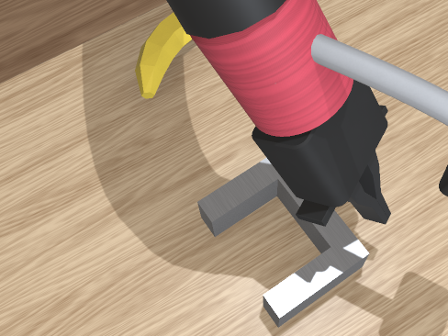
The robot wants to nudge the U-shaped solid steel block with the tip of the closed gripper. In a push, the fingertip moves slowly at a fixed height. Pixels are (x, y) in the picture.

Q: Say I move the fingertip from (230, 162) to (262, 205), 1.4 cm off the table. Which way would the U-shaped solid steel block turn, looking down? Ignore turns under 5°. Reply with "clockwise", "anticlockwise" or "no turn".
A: no turn
